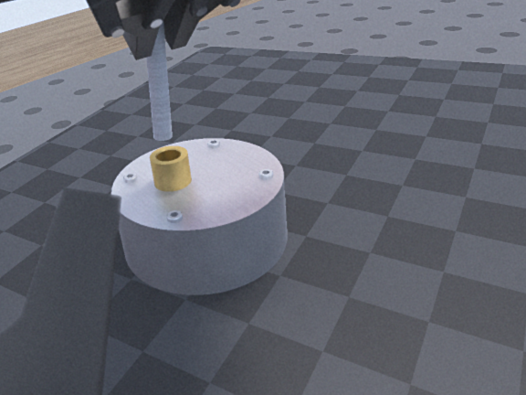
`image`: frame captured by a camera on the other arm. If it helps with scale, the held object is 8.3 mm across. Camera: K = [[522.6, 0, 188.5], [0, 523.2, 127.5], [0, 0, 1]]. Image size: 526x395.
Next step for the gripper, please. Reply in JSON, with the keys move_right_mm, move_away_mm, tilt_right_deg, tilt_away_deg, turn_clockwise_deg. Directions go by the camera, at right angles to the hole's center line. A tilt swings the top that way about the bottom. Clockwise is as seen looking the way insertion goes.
{"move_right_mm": 1.2, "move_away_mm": -2.9, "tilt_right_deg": -4, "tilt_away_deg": -1, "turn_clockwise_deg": 0}
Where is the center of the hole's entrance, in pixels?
(168, 154)
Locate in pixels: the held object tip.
(162, 136)
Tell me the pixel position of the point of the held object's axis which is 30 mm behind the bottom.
(157, 72)
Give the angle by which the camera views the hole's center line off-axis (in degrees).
62°
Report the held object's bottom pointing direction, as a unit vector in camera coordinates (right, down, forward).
[0.06, 0.91, 0.40]
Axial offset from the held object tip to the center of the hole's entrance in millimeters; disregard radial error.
7.8 mm
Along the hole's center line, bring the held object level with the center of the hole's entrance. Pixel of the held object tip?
(165, 152)
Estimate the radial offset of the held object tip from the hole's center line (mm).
3.2 mm
